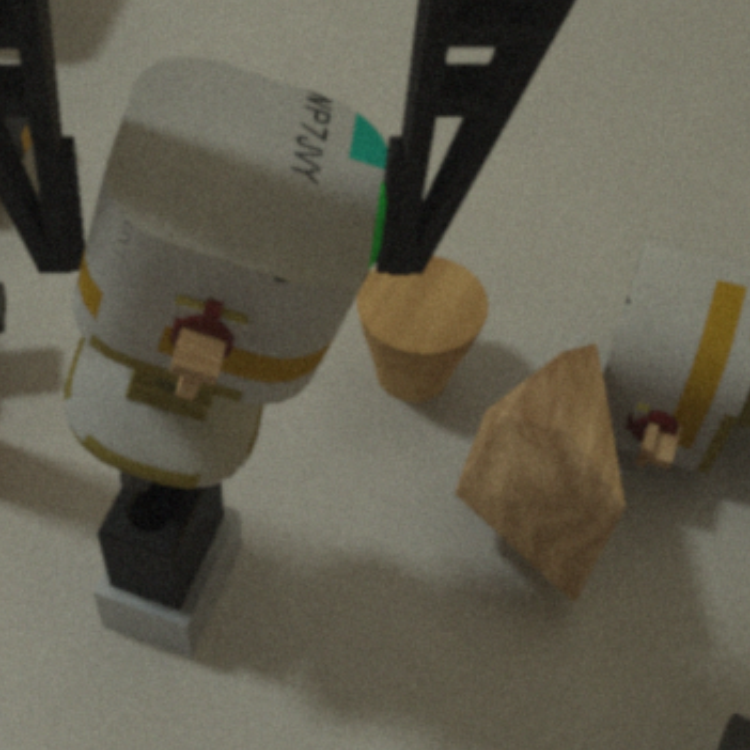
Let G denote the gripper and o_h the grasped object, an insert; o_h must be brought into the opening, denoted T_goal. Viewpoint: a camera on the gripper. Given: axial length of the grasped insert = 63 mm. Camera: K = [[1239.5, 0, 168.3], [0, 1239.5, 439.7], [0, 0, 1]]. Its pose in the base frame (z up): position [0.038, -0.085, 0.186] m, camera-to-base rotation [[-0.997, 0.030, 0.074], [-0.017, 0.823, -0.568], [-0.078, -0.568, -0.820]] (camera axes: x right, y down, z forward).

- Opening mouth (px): (159, 494)
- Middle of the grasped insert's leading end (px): (139, 463)
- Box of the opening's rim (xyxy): [129, 460, 188, 530]
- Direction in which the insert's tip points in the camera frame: [-0.23, 0.55, 0.80]
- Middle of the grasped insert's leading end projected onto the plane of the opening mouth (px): (141, 478)
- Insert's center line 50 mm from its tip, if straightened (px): (99, 237)
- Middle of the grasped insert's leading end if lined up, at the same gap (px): (156, 480)

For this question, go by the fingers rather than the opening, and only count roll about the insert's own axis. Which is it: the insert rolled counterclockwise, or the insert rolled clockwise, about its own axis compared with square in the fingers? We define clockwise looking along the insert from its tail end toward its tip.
Clockwise

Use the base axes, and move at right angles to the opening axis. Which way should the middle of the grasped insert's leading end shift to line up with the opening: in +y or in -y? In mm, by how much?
+y, 3.2 mm

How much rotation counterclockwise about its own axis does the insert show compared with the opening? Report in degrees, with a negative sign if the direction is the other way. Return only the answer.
12

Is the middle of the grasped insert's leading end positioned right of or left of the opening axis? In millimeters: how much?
Left, 2.3 mm

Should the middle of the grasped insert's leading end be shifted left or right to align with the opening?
Right

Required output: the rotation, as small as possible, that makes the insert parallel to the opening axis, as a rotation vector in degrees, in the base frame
[0, 18, 0]

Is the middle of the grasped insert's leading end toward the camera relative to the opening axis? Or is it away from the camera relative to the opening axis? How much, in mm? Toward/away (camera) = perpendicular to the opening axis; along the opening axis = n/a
Away, 3.6 mm

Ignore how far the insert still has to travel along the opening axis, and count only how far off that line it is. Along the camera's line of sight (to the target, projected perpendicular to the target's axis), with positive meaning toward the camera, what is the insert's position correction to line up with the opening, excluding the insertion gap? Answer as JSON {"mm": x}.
{"mm": 3.6}

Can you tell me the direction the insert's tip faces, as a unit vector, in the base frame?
[0.30, 0.00, -0.95]

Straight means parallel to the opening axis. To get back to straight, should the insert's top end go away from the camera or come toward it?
Away

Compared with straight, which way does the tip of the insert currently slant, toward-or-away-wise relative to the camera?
Away from the camera

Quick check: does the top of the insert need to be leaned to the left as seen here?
Yes.

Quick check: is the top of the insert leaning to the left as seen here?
No.
